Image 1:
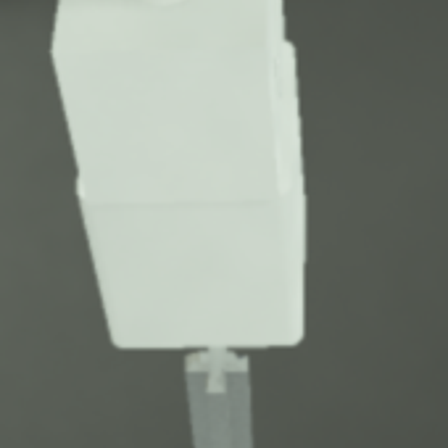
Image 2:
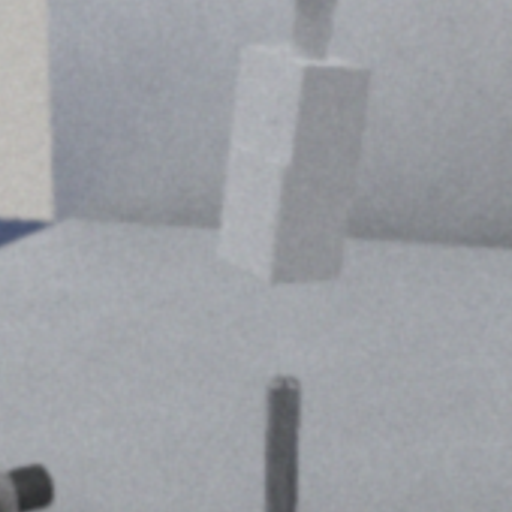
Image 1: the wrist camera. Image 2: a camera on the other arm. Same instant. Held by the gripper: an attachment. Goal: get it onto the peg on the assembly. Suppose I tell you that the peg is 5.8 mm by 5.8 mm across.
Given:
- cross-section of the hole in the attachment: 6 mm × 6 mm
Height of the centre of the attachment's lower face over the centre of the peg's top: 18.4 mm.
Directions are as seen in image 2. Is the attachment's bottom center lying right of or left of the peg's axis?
Left
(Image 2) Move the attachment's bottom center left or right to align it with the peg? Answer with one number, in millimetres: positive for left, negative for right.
-1.0
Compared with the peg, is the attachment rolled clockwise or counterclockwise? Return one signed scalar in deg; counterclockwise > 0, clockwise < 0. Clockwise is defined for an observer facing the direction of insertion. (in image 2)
0
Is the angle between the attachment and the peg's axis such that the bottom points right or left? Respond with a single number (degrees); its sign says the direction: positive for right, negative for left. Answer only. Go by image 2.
-7
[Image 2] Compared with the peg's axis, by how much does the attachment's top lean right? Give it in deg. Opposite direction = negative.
7
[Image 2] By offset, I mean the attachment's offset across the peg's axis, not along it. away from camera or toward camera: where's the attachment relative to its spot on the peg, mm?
away from camera, 0.8 mm
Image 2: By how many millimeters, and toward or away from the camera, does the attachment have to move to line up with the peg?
0.8 mm toward the camera.
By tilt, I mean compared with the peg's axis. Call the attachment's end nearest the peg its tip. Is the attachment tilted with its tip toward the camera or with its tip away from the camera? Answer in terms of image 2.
It's tilted 4° with its tip away from the camera.
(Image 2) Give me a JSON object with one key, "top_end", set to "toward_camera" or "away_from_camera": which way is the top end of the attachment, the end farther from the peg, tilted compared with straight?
{"top_end": "toward_camera"}
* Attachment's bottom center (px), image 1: (211, 271)
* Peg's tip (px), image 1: (216, 357)
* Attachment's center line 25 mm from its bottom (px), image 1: (181, 62)
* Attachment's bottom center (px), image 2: (278, 267)
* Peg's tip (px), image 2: (283, 376)
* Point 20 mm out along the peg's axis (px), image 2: (285, 259)
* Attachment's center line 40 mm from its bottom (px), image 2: (312, 21)
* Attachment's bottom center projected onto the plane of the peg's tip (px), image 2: (277, 374)
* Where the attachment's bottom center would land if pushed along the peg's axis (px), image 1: (219, 369)
